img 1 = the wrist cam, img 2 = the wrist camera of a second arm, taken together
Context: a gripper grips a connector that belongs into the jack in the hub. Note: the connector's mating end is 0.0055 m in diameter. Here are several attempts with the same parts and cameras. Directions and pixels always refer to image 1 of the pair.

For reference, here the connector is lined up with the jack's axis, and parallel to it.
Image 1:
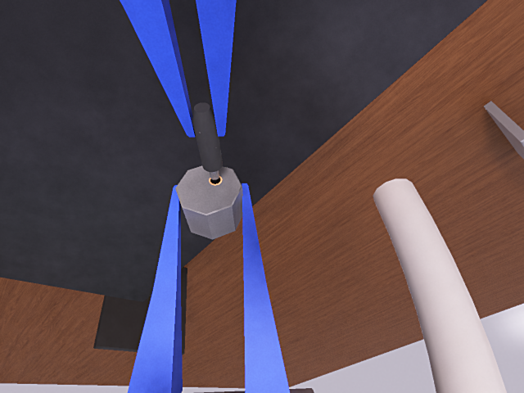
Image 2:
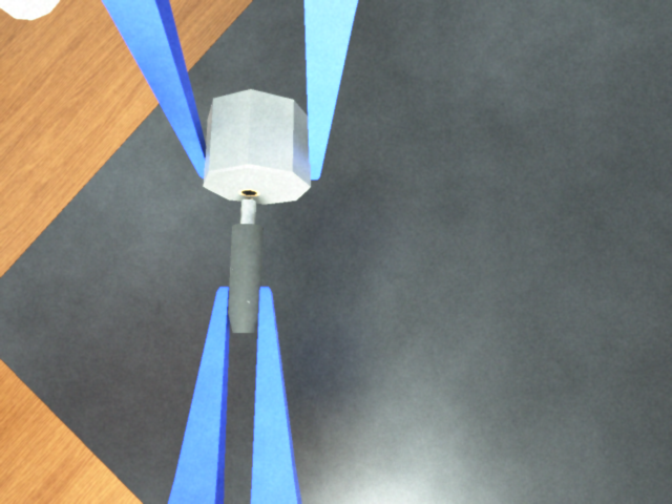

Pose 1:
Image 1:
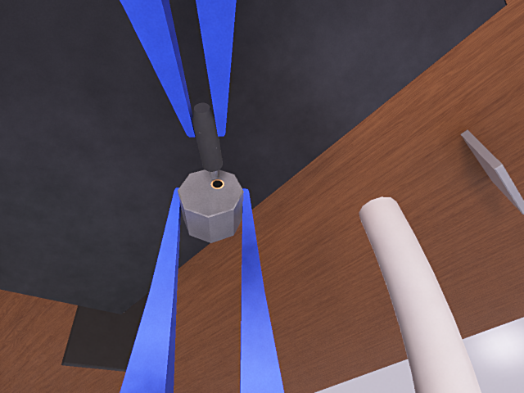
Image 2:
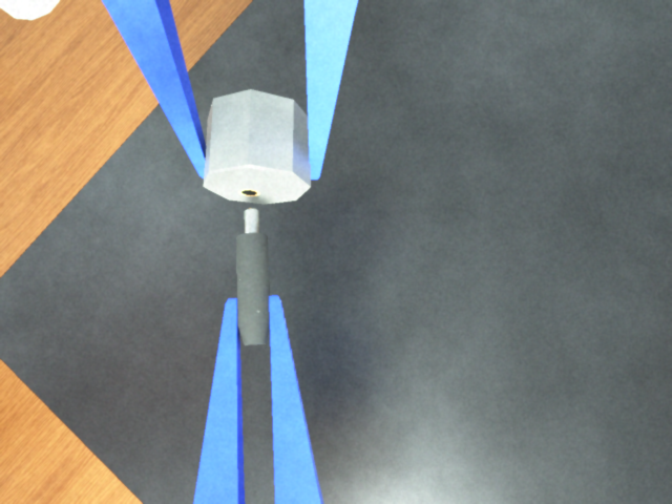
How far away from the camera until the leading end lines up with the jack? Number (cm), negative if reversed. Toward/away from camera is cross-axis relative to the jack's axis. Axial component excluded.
0.01
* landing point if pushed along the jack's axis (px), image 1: [215, 184]
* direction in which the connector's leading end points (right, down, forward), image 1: [0.00, 0.59, 0.81]
